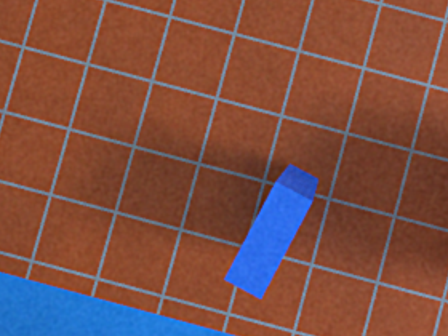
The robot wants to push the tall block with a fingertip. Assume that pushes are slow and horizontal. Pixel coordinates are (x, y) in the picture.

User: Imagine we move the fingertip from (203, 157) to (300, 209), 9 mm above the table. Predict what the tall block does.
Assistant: It slides, and turns clockwise by about 50° (seen from above).
